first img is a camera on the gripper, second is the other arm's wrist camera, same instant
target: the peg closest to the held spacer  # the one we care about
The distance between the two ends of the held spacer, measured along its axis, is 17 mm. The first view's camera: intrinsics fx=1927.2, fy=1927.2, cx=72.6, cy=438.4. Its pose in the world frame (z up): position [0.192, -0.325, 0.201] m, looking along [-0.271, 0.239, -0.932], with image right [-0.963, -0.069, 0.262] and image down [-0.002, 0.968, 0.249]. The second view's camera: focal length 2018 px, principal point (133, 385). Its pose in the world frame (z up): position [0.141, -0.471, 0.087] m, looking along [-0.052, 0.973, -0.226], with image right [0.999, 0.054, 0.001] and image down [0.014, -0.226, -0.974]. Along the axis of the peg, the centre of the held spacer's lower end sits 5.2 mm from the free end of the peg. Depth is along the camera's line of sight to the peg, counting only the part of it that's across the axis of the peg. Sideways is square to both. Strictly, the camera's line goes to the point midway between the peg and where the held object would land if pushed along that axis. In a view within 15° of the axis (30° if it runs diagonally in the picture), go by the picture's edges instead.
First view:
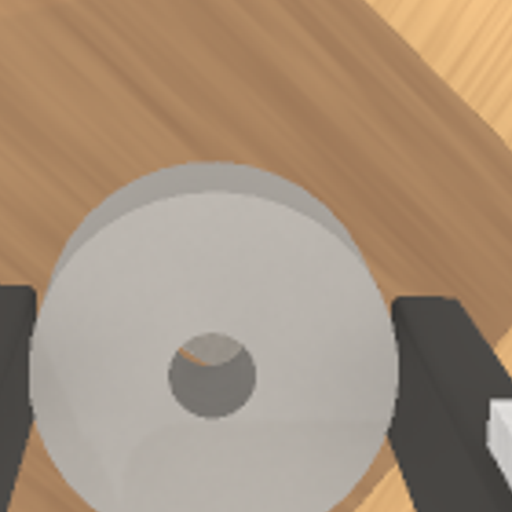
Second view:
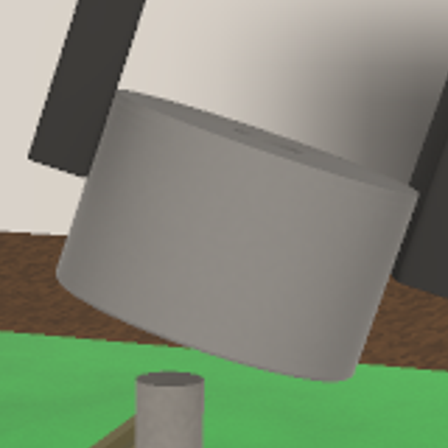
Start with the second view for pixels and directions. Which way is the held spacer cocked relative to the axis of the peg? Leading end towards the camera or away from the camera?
towards
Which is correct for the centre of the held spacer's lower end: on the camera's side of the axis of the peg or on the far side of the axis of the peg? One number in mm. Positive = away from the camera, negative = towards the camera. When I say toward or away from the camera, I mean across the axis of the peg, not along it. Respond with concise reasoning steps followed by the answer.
The second view: leading end at (203, 325), peg at (169, 378)
The first view: leading end at (209, 327), peg at (221, 331)
Let g be the gap along the axis, d the offset away from the second view's camera, and s the offset to the right in the second view
s ≈ 3.0 mm
In the second view it looks 4.8 mm out along the axis: 0.97 g + 0.22 d = 4.8
In the first view it looks 0.2 mm across the axis (down is positive): 0.87 d + 0.49 s = 0.2
Solving: g = 5.3 mm, d = -1.5 mm
Answer: -1.5
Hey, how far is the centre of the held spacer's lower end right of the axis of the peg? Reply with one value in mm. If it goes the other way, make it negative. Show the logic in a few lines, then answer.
Leading end at (203, 325), peg at (169, 378)
Gap along the axis ≈ 5.2 mm
Pushed straight on, it lands at (203, 382)
Its miss has a component of 33.4 px right
Scale that way ≈ 11.25 px/mm
Offset = 33.4 / 11.25 = 3.0 mm
Answer: 3.0
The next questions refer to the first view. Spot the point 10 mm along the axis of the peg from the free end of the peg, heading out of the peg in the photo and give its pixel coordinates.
(262, 355)
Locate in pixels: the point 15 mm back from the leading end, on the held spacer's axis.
(212, 369)
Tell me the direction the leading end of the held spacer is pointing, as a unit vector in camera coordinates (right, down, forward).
[0.06, -0.27, 0.96]
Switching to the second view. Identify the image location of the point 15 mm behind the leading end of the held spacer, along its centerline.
(259, 163)
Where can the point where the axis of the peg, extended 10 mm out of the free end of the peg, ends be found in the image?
(170, 268)
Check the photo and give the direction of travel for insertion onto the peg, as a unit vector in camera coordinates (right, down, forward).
[0.00, 0.97, 0.23]
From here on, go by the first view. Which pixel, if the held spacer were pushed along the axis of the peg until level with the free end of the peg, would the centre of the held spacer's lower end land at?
(189, 315)
